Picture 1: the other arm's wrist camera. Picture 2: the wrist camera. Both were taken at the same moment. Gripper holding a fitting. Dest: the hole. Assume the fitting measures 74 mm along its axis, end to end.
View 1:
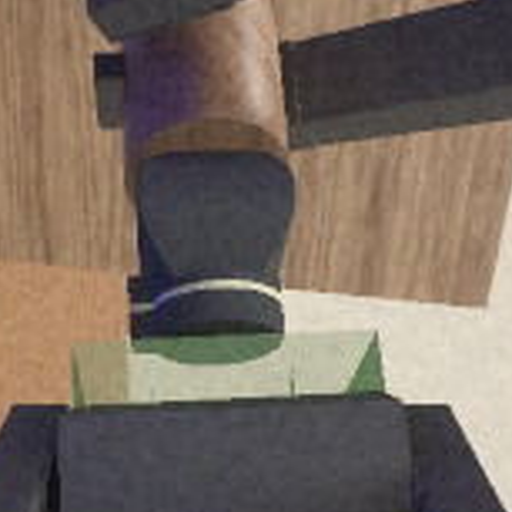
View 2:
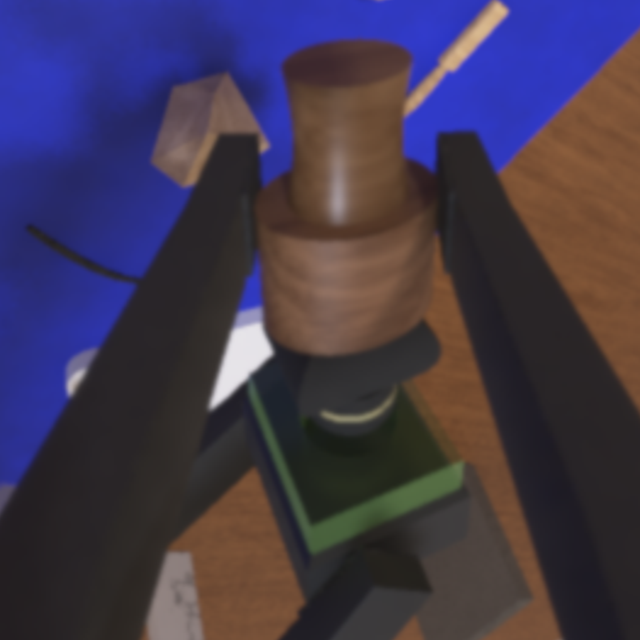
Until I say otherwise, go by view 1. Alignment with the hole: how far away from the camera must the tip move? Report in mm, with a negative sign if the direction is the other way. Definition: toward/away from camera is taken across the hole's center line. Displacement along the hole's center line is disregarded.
0
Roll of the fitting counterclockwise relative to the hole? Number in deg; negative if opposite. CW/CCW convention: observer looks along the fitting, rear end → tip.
0
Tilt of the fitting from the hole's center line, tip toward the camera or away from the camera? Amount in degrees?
0°
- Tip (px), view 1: (219, 344)
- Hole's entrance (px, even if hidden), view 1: (220, 377)
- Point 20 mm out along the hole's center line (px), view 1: (210, 241)
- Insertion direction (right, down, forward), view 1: [0.07, 0.93, -0.37]
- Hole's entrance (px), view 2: (349, 413)
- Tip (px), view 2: (349, 397)
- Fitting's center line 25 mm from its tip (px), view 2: (349, 300)
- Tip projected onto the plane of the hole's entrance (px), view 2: (350, 414)
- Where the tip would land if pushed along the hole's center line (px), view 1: (221, 377)
